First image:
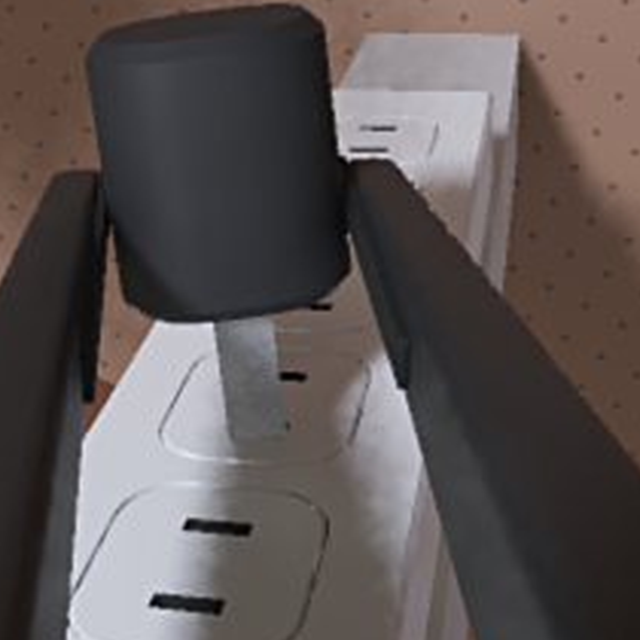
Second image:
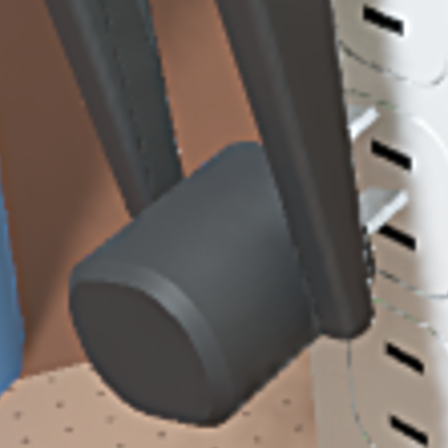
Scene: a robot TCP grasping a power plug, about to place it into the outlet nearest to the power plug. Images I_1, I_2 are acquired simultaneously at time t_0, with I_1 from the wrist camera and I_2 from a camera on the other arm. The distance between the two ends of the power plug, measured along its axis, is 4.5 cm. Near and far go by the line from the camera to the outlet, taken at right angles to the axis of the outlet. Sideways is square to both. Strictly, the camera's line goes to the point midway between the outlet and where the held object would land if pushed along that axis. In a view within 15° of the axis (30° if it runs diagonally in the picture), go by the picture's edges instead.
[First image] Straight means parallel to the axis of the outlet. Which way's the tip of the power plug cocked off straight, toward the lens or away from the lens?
Toward
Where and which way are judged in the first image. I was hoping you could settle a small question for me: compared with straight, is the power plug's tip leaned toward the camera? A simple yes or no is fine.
Yes
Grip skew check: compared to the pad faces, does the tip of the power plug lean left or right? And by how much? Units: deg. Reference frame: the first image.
6° right
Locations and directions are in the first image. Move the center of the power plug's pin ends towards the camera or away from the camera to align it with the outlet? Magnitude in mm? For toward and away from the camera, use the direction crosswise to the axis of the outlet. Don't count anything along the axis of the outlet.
8.1 mm away
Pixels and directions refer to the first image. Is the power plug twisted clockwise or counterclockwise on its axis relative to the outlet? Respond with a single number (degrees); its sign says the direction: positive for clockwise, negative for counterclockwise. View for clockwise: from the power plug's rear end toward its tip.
-15
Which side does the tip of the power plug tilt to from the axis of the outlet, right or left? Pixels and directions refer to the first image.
right
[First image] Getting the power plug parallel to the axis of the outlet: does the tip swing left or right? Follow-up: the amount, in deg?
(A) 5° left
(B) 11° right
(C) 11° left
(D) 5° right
A
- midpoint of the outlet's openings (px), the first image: [268, 400]
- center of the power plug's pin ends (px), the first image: [255, 414]
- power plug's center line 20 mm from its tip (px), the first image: [232, 249]
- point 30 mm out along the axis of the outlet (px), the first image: [258, 166]
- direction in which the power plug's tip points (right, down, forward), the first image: [0.13, 0.96, 0.25]
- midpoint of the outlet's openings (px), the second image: [393, 195]
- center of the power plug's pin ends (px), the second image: [374, 151]
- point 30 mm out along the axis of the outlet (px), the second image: [228, 300]
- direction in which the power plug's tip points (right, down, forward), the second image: [0.61, -0.44, 0.66]
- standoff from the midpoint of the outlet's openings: 2.7 mm
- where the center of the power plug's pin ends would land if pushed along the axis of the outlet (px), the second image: [389, 142]
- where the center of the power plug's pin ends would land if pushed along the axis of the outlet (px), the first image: [256, 435]
